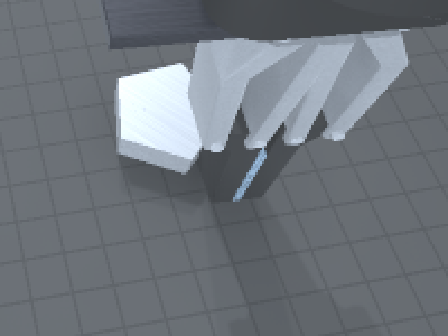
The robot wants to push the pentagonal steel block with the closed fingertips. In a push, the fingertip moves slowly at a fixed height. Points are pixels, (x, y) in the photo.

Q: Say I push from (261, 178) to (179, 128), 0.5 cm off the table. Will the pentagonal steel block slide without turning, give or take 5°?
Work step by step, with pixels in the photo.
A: In the photo, it goes mostly left.
The center of mass is at (165, 116).
The push's line passes through the center of mass.
Pushing left, through the center of mass, slides it with almost no turn.
Answer: Yes.
